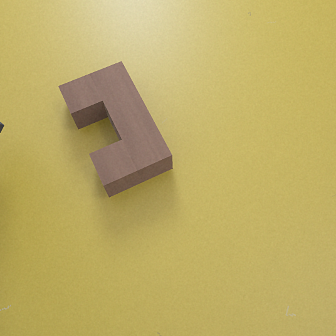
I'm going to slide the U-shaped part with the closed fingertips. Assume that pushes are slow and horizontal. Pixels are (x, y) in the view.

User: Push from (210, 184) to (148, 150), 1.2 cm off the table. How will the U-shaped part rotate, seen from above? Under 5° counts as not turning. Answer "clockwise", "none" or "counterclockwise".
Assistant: none
